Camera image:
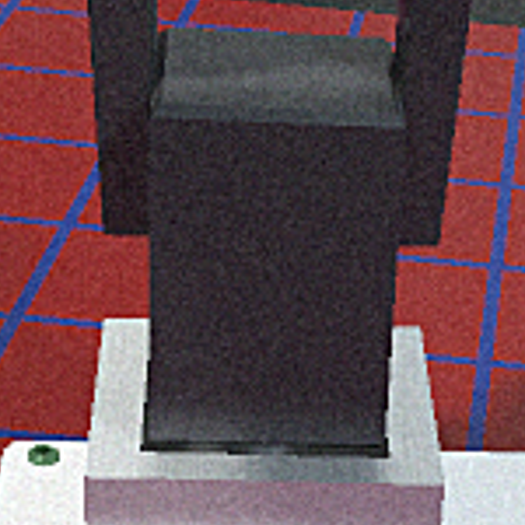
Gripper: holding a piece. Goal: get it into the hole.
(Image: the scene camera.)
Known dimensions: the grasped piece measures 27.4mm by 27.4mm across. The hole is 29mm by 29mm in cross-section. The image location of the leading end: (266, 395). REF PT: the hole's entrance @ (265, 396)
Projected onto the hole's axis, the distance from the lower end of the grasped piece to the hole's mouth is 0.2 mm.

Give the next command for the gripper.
It's lined up and straight, so push it straight in.

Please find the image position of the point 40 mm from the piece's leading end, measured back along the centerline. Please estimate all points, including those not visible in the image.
(277, 82)

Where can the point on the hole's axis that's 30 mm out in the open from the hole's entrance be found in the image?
(273, 166)

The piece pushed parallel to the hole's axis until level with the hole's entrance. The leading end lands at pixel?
(266, 397)

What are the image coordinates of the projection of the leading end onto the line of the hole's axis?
(265, 395)
